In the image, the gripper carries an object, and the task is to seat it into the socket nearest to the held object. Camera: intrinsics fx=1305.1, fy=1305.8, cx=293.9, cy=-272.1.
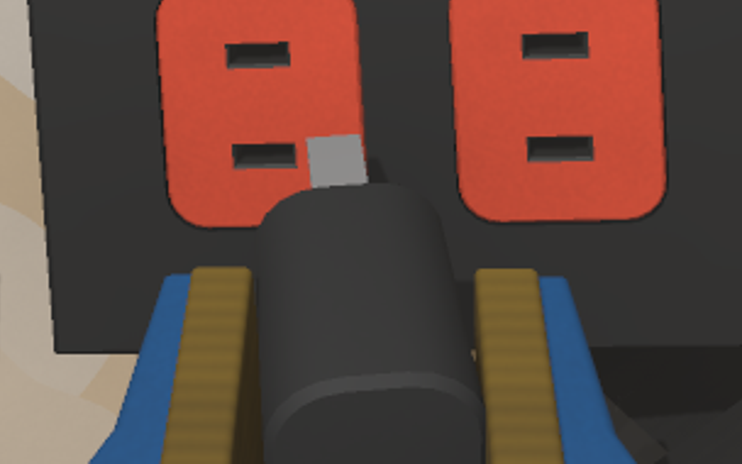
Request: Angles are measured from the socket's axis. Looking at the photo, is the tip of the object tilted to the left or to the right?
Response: To the left.
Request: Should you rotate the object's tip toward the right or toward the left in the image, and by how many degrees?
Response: Toward the right, 12.2°
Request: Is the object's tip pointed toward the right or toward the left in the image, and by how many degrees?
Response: Toward the left, 12.2°
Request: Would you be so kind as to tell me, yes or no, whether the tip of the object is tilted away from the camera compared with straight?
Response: No
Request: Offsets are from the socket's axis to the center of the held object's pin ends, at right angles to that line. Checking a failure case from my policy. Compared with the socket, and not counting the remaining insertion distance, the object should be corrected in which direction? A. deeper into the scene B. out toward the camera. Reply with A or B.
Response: B
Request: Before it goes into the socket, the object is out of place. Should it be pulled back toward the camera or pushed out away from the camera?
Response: Pulled back
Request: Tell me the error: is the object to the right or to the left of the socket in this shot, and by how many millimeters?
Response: To the right, 11 millimeters
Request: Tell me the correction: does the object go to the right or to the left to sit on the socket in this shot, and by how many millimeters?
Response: To the left, 11 millimeters
